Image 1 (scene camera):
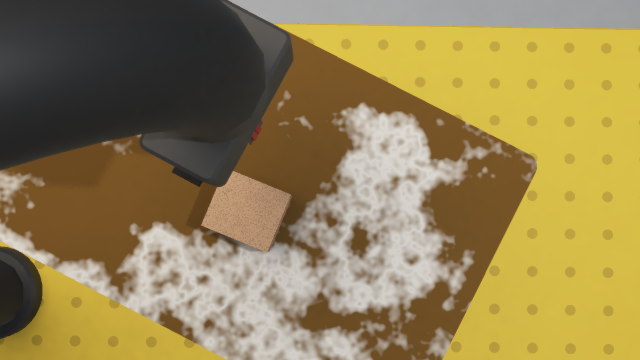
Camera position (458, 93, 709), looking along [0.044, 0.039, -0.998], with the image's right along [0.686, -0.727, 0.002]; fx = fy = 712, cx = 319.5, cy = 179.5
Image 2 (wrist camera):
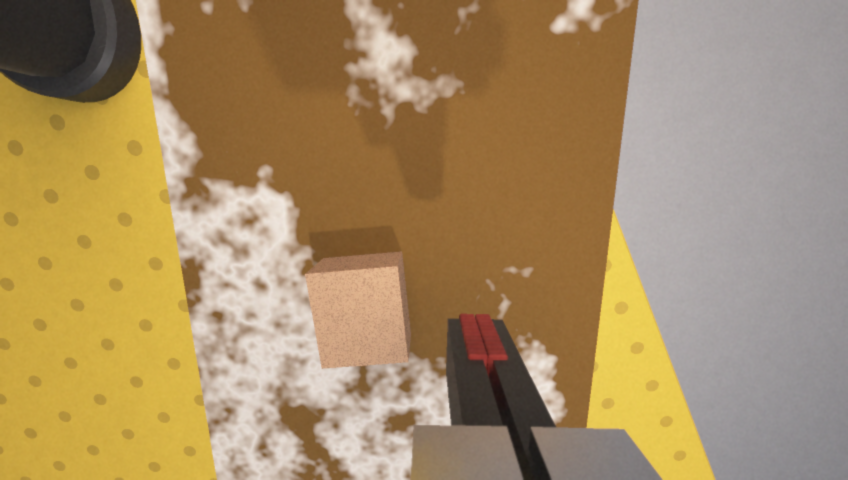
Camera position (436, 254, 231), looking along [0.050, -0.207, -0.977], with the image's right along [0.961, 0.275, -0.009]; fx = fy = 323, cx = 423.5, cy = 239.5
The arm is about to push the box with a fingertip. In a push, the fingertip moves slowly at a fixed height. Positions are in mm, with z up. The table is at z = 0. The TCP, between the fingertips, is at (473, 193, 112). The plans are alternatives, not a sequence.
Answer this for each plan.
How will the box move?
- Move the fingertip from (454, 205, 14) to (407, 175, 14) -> It slides, and turns counterclockwise by about 35° (seen from above).
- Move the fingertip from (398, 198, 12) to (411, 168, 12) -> It slides along with almost no turn.
